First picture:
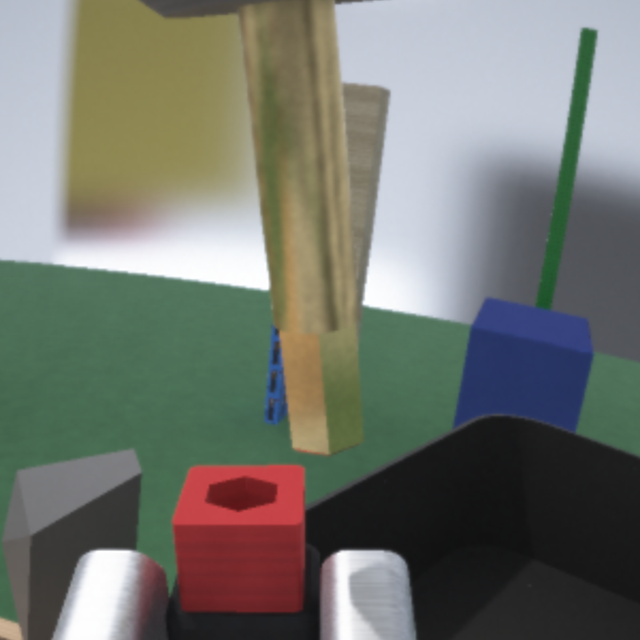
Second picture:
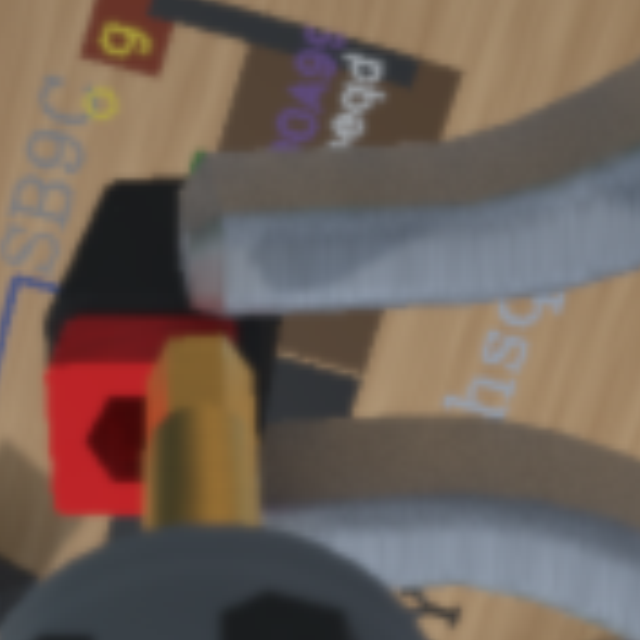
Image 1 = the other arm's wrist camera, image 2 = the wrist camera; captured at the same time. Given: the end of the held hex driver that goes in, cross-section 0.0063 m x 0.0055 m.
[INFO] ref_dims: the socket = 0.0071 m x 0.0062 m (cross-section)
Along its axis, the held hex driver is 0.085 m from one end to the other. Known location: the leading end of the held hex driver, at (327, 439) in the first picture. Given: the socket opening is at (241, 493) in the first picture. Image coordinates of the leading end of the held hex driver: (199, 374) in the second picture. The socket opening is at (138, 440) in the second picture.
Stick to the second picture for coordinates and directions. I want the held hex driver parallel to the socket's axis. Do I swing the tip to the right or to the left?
Right

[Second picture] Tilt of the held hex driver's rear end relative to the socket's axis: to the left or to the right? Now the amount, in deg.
7° right

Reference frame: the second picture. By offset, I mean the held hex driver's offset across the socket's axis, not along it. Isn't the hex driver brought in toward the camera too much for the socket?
Yes

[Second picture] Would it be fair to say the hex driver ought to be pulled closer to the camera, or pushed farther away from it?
pushed

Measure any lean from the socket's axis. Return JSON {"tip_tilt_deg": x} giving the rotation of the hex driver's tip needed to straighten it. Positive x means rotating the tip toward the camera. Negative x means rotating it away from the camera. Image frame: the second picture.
{"tip_tilt_deg": -3}

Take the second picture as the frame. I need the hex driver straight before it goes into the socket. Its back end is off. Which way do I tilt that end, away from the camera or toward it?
Toward the camera.
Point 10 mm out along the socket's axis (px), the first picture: (236, 384)
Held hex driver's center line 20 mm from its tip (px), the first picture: (303, 184)
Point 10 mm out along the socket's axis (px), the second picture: (119, 506)
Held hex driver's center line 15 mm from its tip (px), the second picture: (202, 498)
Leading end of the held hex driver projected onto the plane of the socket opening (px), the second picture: (209, 333)
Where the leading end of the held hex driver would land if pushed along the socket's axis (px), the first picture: (327, 518)

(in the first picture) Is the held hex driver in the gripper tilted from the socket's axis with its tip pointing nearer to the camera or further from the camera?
Further

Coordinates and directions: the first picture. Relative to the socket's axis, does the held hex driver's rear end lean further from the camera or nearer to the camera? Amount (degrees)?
5° nearer

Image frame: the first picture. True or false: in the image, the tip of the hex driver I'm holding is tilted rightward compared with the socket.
True

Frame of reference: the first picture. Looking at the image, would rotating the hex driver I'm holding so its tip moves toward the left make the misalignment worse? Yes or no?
No
